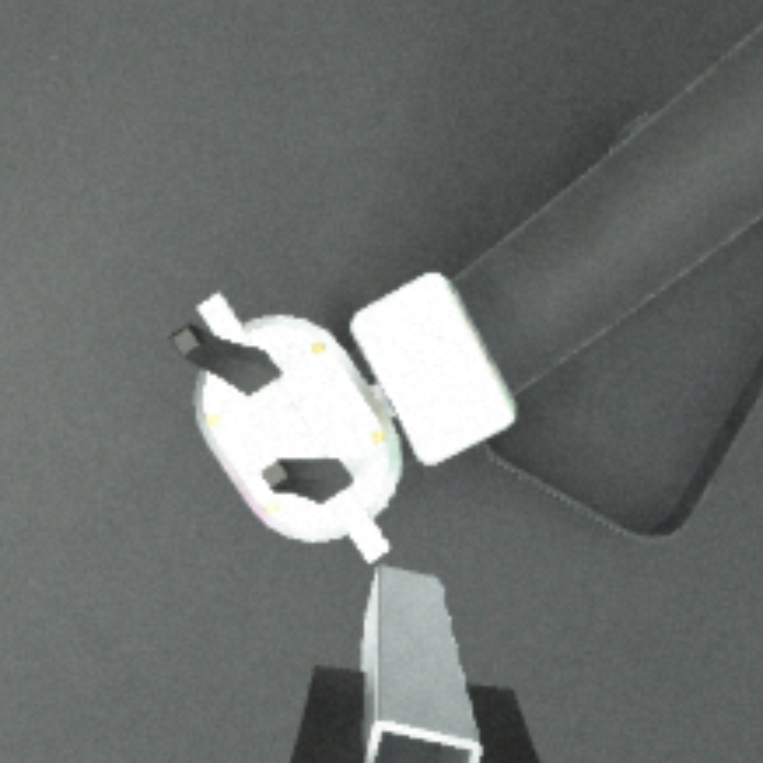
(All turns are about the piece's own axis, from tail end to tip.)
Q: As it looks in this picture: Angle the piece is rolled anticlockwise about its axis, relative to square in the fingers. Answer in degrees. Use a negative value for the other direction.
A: -6.2

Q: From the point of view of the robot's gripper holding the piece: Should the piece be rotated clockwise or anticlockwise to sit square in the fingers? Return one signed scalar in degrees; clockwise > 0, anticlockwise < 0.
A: -6.2

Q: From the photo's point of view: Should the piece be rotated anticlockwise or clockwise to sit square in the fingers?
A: Anticlockwise
